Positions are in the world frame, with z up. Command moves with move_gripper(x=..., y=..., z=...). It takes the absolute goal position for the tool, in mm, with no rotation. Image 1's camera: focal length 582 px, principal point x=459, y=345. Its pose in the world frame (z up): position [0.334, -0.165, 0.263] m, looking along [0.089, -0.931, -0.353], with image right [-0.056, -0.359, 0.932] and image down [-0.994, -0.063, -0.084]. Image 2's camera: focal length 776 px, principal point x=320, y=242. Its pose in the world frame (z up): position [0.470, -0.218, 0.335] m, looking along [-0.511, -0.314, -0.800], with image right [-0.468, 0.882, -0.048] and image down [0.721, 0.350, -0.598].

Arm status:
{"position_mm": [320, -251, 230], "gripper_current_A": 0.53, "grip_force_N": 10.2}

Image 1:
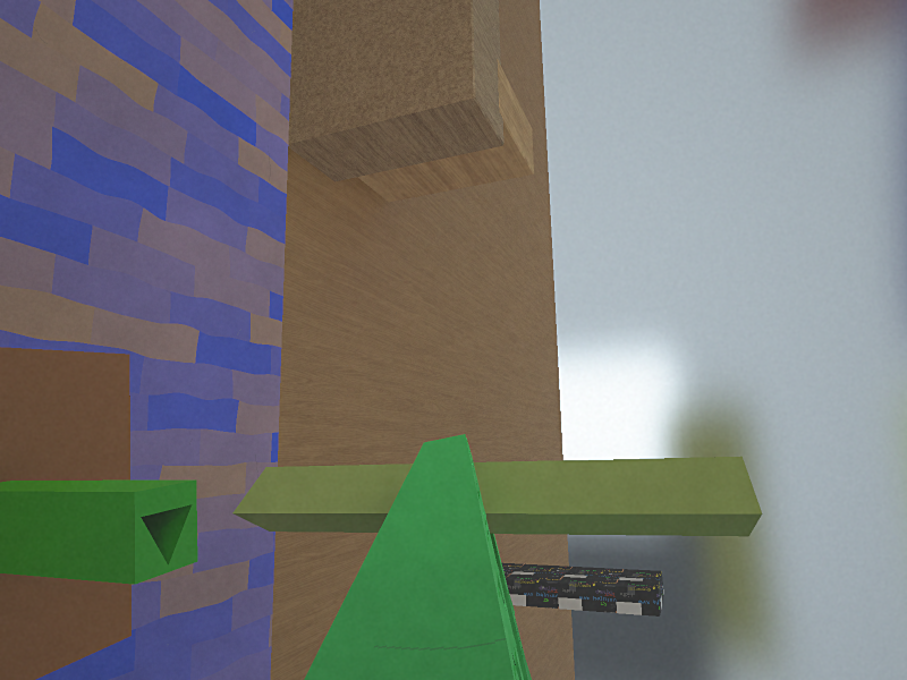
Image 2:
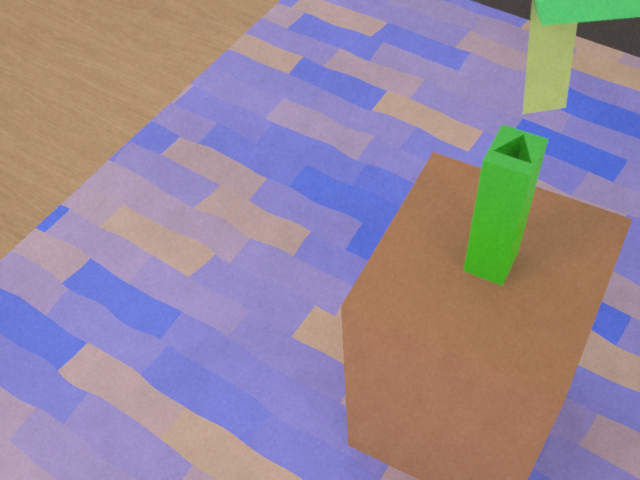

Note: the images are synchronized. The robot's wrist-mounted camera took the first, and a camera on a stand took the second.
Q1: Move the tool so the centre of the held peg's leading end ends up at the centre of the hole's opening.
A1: move_gripper(x=314, y=-256, z=206)
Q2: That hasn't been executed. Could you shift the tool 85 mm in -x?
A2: move_gripper(x=235, y=-251, z=230)
